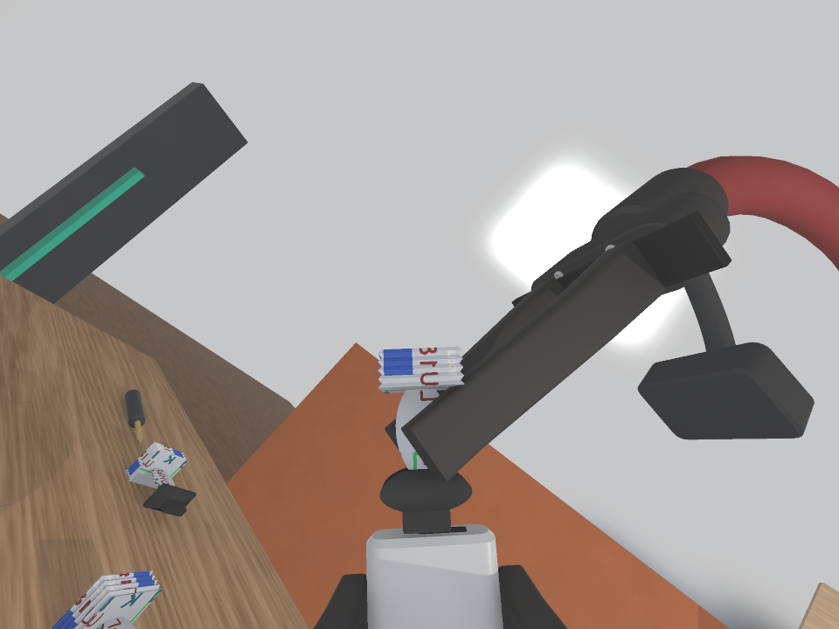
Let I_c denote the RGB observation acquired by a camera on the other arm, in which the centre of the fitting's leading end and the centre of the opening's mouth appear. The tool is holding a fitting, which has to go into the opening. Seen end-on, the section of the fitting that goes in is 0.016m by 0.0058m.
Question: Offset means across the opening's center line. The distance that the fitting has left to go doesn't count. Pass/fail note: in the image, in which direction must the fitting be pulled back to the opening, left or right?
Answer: Right
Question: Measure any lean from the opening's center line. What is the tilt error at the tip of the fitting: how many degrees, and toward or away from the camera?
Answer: 2° toward the camera
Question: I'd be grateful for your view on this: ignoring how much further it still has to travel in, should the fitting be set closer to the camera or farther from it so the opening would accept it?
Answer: farther
